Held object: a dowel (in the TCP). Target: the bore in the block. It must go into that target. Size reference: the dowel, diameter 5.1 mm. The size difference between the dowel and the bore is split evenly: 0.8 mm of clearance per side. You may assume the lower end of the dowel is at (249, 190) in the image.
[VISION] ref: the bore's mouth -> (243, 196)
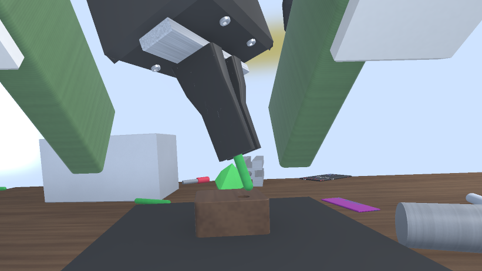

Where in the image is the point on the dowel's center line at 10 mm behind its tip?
(243, 172)

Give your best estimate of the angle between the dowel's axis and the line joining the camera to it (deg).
87

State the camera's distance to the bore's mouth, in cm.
15.4 cm

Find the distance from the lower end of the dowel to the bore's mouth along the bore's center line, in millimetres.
3.6

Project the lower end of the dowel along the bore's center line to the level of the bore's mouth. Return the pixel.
(250, 197)

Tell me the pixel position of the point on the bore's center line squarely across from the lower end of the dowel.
(243, 190)

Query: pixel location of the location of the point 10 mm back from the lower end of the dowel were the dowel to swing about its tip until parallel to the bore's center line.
(249, 171)

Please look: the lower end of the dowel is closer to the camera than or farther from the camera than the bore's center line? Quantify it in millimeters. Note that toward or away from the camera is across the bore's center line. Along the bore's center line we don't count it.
Can't tell exactly from this view: probably between 8.0 mm closer and 5.0 mm farther. A closer look or another angle would help.

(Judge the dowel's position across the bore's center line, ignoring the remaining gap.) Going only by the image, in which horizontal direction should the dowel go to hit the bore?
Leftward

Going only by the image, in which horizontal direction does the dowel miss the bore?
Rightward

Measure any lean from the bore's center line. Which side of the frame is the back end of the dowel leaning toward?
Left

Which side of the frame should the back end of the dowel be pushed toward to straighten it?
Right

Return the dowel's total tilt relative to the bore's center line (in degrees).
19
